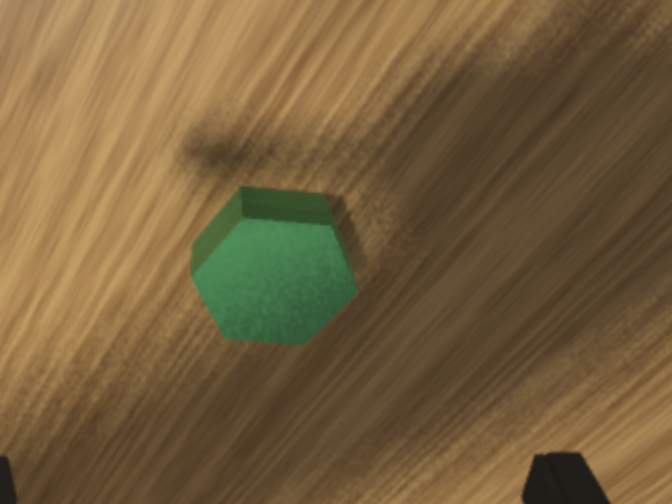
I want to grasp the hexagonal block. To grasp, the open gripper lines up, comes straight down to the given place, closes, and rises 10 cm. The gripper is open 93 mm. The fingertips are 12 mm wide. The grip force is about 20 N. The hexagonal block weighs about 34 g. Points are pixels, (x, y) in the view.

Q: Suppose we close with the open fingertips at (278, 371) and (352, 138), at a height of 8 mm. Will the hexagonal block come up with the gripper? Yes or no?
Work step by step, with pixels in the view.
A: Way in: clear.
The fingers overlap it by 13 mm from their tips.
Width at the pads: 46 mm
Once gripped, the pads press on it head-on.
Weight: about 34 g
Center of mass: (272, 267), 13 mm horizontally from the middle of where it's gripped
The pads can hold that.
Answer: Yes
